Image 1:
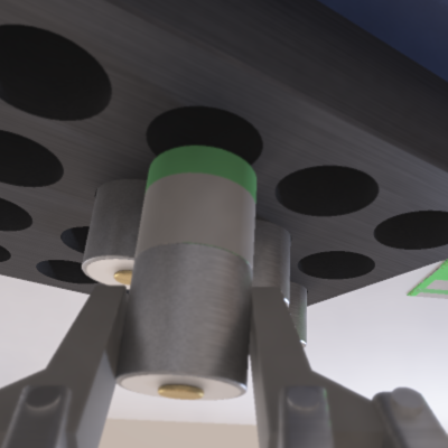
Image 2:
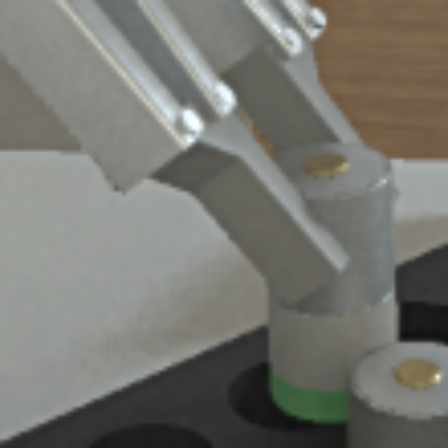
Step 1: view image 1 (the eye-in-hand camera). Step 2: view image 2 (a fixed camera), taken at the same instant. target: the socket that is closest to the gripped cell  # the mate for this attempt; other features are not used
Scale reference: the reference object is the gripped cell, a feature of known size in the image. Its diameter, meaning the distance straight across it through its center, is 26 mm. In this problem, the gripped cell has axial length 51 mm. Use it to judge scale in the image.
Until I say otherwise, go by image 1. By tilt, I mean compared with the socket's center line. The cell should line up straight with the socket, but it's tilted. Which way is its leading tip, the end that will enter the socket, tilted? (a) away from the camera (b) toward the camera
a
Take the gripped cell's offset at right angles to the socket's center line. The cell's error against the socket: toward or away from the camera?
Away
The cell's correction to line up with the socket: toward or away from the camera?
Toward
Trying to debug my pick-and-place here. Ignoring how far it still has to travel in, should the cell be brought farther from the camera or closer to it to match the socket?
Closer
